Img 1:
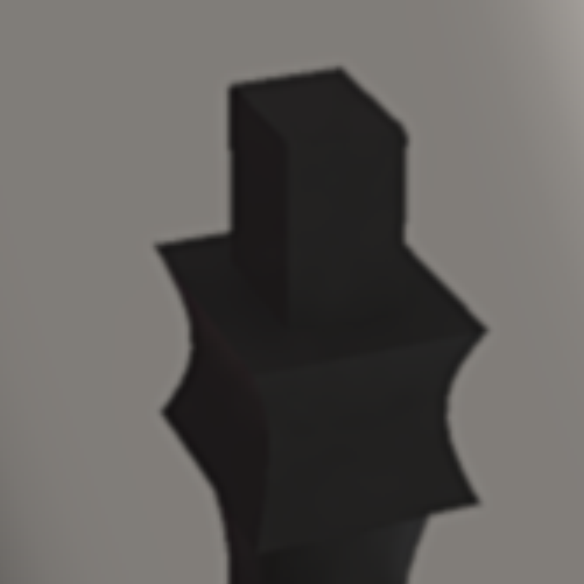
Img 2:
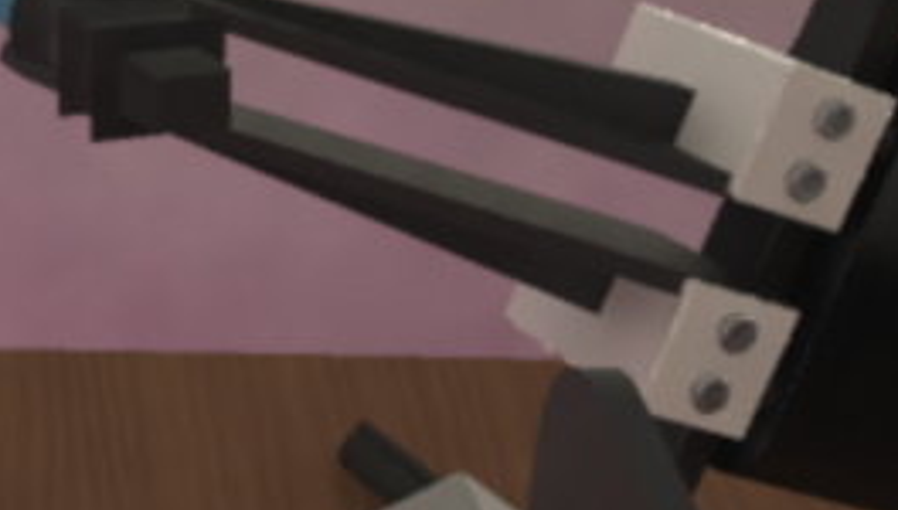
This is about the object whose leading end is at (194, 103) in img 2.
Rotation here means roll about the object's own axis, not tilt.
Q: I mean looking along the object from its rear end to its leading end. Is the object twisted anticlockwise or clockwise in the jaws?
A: Clockwise
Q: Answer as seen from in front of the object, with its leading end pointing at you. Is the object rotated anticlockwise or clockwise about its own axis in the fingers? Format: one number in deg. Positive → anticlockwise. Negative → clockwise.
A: 22
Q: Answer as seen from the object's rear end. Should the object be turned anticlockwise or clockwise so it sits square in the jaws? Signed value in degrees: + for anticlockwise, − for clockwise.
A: 22
